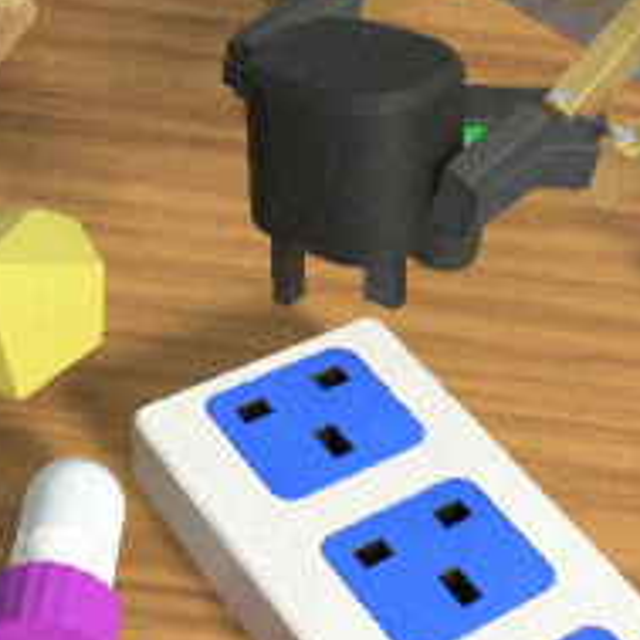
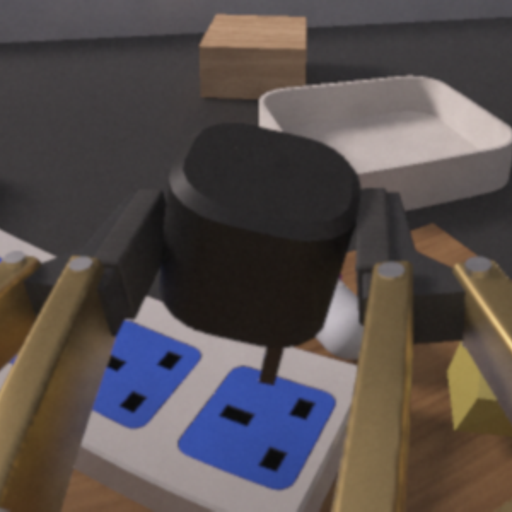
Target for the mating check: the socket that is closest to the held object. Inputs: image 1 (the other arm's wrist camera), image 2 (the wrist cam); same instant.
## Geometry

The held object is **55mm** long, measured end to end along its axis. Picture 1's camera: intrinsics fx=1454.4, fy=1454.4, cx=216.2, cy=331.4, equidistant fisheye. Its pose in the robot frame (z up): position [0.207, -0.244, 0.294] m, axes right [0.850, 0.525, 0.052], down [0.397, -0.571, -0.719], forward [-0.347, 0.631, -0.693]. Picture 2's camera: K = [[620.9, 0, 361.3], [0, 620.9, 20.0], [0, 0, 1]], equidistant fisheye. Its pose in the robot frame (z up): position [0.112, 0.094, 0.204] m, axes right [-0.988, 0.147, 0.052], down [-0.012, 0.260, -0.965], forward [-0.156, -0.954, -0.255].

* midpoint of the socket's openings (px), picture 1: (315, 419)
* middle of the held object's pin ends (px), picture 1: (355, 291)
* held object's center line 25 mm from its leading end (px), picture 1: (355, 188)
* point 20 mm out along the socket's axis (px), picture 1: (324, 358)
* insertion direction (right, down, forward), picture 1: [-0.05, 0.72, 0.69]
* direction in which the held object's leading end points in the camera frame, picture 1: [0.05, 0.82, 0.56]
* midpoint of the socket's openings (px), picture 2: (259, 423)
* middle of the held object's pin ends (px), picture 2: (237, 336)
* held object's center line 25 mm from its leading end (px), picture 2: (249, 269)
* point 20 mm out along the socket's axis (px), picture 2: (256, 381)
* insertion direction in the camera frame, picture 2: [-0.05, 0.97, 0.26]
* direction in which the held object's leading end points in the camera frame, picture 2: [-0.24, 0.92, 0.31]
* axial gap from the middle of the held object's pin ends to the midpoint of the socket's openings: 40.9 mm
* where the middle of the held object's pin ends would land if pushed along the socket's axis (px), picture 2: (246, 429)
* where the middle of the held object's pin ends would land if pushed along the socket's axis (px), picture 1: (335, 420)
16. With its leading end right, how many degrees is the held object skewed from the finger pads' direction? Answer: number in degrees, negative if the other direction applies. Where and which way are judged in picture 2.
-16
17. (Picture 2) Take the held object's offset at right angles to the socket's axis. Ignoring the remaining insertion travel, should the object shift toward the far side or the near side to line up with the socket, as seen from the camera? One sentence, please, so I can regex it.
It should shift toward the far side.
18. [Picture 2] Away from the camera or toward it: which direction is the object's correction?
Away from the camera.
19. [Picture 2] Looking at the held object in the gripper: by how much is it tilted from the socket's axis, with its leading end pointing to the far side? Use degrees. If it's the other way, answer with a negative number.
+6
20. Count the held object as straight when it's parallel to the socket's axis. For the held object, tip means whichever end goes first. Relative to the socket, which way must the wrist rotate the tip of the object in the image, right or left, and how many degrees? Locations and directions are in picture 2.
Right, 10 degrees
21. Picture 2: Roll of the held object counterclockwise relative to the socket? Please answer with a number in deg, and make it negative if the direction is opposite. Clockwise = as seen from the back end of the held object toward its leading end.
+18
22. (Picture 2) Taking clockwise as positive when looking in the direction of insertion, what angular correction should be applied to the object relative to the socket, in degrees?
18°
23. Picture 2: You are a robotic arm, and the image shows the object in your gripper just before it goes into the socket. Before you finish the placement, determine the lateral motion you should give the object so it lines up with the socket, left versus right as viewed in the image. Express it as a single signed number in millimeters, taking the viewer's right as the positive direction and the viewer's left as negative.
+4.1 mm
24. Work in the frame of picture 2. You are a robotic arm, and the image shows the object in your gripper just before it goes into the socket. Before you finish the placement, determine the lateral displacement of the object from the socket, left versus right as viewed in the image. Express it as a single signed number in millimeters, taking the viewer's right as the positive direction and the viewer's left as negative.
-4.1 mm
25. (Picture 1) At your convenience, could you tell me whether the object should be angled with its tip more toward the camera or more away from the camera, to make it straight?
Away
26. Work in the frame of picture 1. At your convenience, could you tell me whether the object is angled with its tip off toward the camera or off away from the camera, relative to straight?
Toward
